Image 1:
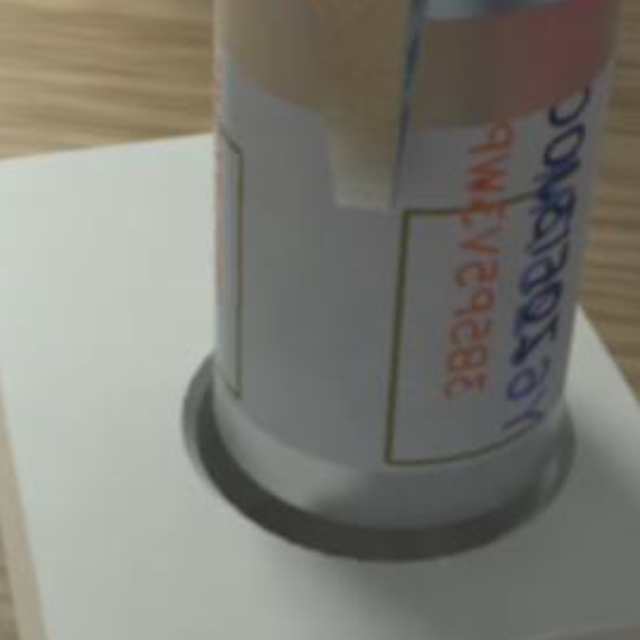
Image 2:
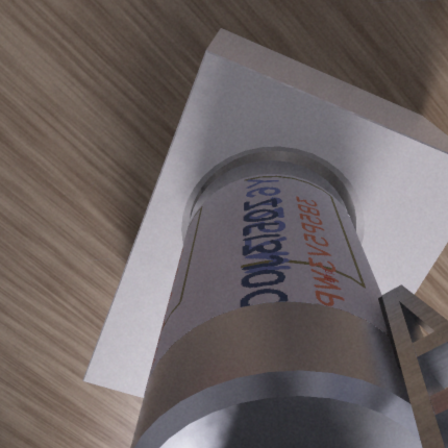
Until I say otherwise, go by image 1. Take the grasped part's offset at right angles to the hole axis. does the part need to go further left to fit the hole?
yes
